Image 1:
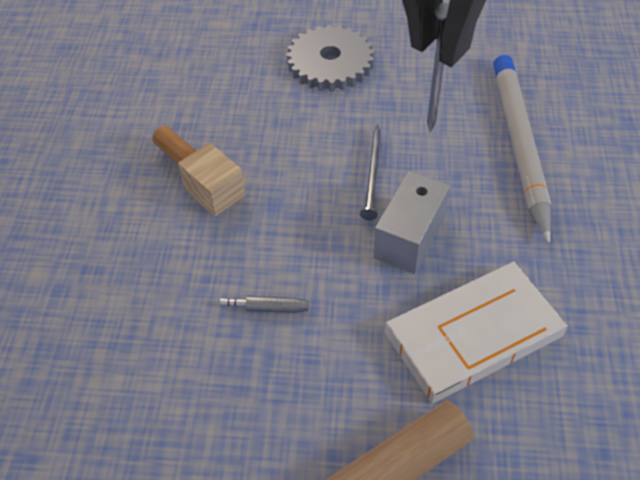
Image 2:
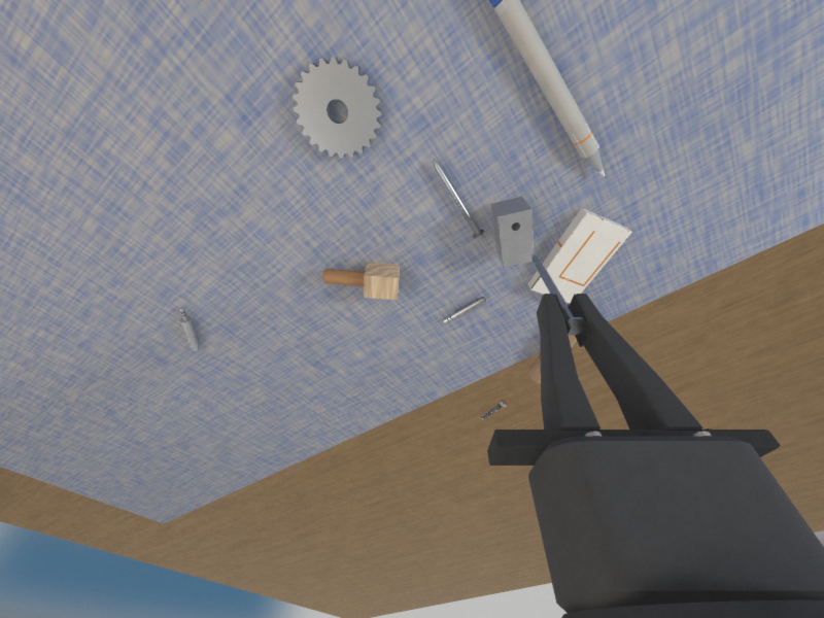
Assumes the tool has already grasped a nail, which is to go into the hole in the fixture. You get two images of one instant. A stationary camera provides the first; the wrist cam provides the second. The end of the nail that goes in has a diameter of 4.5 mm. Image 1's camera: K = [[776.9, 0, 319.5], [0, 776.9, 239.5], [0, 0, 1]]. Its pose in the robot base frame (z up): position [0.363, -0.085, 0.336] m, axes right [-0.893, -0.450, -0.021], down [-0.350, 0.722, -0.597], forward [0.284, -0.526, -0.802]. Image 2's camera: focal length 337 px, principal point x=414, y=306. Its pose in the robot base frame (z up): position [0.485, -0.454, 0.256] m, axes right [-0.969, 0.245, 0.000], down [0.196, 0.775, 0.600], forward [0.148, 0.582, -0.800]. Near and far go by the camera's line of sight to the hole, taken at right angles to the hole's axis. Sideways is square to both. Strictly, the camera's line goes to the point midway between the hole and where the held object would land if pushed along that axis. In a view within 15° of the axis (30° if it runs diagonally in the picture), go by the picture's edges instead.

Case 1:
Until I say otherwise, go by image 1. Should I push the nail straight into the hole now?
Yes. It's lined up and straight, so guide it straight in.

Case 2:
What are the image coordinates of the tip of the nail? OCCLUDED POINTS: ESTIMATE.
x=430, y=132

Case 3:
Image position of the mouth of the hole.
x=421, y=191

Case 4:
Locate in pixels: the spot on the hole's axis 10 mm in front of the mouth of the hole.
x=423, y=178

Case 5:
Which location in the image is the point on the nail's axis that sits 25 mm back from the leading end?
x=435, y=92

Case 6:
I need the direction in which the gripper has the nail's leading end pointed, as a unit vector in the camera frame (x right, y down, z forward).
[0.02, 0.60, 0.80]

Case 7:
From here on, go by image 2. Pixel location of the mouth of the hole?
x=515, y=226

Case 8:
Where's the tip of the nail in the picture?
x=532, y=254

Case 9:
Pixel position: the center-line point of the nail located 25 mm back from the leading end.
x=545, y=275

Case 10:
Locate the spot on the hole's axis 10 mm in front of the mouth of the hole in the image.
x=519, y=232

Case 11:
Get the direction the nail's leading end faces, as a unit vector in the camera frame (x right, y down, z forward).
[0.00, -0.60, 0.80]

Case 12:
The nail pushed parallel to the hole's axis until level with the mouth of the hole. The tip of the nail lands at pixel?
x=516, y=225

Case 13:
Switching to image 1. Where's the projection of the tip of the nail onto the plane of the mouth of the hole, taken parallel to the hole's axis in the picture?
x=422, y=190
